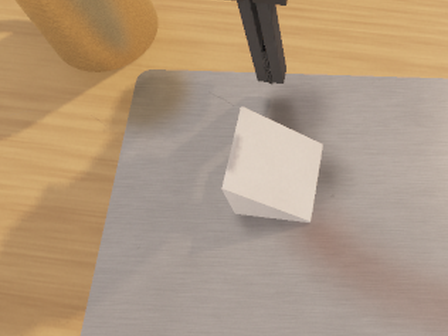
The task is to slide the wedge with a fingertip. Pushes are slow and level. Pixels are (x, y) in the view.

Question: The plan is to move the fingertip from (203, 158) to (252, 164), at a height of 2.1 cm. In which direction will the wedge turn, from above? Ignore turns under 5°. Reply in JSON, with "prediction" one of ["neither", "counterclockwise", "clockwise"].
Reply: {"prediction": "neither"}
